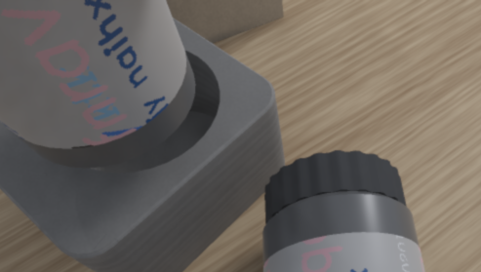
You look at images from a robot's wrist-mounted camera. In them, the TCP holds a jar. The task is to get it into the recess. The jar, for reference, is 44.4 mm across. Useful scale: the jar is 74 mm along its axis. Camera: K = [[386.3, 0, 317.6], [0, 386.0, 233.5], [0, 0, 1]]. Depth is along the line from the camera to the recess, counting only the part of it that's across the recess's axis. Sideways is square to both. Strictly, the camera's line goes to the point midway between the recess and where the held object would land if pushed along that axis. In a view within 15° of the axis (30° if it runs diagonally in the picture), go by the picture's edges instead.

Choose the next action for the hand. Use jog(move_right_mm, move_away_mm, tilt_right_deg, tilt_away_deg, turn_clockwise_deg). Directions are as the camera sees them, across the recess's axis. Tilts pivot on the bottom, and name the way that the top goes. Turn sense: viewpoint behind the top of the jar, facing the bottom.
jog(5.5, 8.6, 0, -1, 0)
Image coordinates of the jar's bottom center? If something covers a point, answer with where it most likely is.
(112, 101)
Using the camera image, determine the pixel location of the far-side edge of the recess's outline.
(105, 54)
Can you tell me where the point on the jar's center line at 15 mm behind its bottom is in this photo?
(79, 53)
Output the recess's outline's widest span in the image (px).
172
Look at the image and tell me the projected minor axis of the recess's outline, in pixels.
123
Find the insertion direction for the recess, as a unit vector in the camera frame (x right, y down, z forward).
[0.01, 0.41, 0.91]
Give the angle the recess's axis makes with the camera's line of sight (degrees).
48
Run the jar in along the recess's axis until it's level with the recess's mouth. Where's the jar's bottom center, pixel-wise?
(131, 130)
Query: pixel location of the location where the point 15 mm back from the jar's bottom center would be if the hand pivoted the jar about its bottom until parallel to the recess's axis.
(79, 54)
